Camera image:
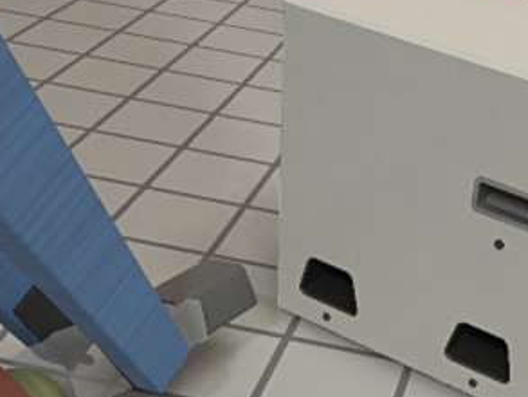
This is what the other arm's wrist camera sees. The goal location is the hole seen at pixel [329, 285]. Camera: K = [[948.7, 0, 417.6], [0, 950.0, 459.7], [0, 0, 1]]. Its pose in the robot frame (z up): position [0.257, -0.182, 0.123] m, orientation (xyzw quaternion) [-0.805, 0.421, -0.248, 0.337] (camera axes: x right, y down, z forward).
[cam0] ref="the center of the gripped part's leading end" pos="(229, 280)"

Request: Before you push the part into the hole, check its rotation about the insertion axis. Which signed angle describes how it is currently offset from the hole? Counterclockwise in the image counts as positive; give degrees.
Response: +13°
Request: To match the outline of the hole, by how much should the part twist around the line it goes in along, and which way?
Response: Clockwise, 13°.
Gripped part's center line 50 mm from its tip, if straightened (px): (41, 389)
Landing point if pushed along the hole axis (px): (278, 252)
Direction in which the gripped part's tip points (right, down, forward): [0.52, -0.51, 0.68]
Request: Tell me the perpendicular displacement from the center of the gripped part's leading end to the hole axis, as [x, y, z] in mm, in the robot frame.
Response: [0.0, -14.1, -2.7]
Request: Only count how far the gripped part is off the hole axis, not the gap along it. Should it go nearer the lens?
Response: Yes
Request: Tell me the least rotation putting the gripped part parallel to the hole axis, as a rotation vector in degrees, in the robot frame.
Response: [0, 0, 0]
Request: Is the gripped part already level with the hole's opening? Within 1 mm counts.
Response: No
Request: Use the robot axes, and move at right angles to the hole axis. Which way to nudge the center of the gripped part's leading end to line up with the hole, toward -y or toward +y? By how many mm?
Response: -y, 14.1 mm
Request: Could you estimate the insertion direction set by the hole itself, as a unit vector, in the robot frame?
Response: [1.00, 0.00, 0.00]
